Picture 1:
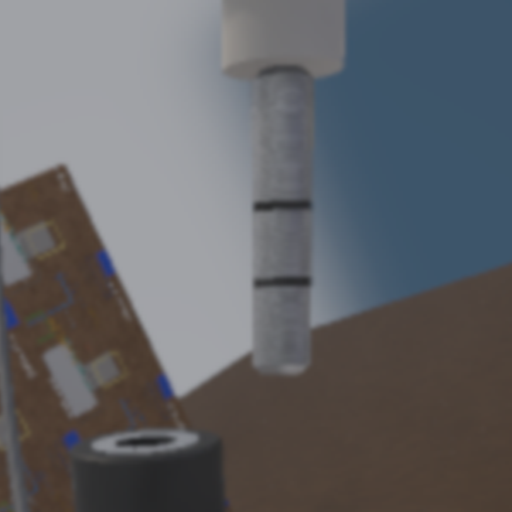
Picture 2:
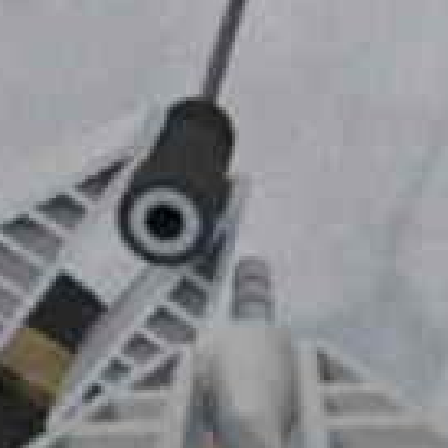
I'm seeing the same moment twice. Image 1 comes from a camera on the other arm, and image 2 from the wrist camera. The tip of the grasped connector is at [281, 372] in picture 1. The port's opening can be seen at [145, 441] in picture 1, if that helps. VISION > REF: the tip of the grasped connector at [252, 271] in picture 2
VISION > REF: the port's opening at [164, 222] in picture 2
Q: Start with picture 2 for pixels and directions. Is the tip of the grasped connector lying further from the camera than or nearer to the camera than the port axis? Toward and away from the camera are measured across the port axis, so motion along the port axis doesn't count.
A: Further
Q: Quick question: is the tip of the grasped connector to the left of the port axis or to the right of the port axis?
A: Right
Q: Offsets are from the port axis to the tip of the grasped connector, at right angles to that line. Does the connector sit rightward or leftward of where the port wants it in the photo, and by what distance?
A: Rightward, 16.0 mm
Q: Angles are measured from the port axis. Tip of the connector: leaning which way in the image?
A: Left
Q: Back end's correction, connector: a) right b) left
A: b
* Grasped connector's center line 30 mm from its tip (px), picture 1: [282, 69]
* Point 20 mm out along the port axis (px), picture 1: [130, 246]
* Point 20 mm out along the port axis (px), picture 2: [146, 271]
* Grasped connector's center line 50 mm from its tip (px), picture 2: [250, 441]
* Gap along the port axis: 5.9 mm
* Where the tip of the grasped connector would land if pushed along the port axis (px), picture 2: [254, 256]
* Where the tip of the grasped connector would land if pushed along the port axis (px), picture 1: [283, 425]
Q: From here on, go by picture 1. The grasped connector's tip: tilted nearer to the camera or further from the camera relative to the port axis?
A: Nearer
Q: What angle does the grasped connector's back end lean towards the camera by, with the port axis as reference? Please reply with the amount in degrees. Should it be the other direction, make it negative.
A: -2
